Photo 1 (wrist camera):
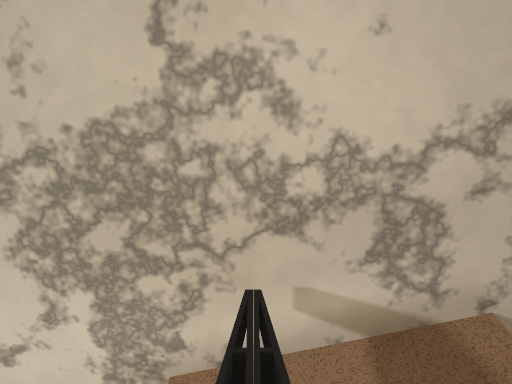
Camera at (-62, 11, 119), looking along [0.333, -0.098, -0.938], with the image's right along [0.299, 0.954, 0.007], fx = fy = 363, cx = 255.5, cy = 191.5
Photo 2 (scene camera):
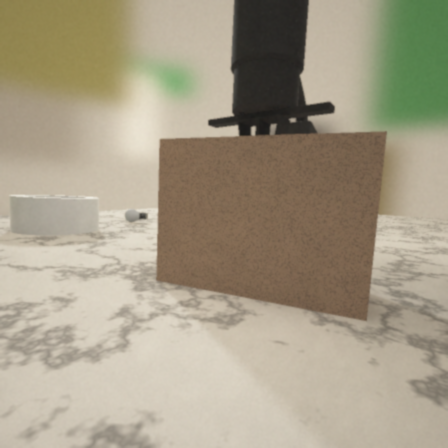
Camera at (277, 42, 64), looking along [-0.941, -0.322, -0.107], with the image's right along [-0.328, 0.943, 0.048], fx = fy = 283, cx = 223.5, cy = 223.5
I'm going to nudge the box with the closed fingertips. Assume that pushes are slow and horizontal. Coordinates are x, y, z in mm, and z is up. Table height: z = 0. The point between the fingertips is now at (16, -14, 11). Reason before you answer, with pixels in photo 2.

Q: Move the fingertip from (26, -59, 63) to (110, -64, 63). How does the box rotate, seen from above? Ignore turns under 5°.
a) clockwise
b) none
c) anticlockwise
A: Center of mass: (262, 216)
Path: (210, 193) to (157, 191)
Looking along the push, its line passes 66 mm right of the center of mass.
Pushing on the right turns it counterclockwise.
Answer: c
